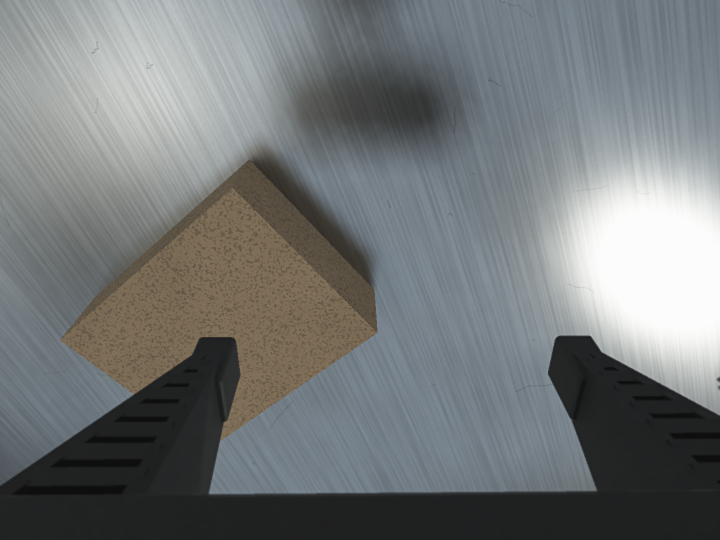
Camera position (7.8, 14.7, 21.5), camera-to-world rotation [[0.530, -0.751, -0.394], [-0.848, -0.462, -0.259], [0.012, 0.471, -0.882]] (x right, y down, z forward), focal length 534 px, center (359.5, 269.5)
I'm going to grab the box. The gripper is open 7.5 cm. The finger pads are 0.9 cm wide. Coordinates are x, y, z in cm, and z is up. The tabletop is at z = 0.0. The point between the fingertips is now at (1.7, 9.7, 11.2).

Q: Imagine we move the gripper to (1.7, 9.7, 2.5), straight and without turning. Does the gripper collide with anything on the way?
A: Yes.

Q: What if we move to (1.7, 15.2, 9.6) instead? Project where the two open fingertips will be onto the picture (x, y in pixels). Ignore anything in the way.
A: (42, 218) and (355, 218)

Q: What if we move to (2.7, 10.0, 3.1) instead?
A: (284, 197) and (489, 197)

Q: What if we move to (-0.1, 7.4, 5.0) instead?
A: (306, 311) and (510, 310)

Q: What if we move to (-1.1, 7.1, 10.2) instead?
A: (284, 436) and (542, 435)

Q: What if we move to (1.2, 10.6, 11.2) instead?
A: (194, 355) and (507, 354)

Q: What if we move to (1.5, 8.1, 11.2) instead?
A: (291, 387) and (592, 386)

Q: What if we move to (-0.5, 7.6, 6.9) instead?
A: (291, 350) and (513, 349)
